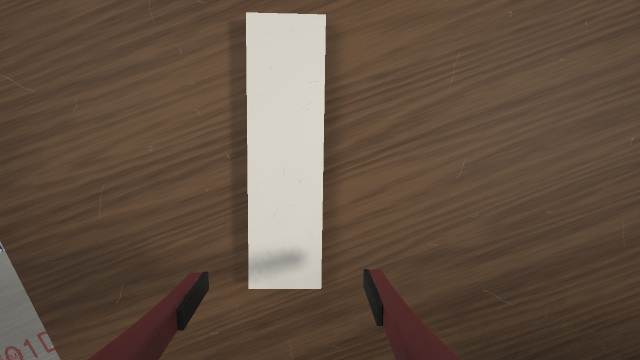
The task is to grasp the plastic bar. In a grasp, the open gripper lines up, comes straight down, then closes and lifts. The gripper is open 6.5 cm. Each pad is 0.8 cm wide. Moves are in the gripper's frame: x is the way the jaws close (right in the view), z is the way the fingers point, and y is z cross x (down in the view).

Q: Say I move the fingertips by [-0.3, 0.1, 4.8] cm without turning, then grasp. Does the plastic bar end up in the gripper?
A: Yes.
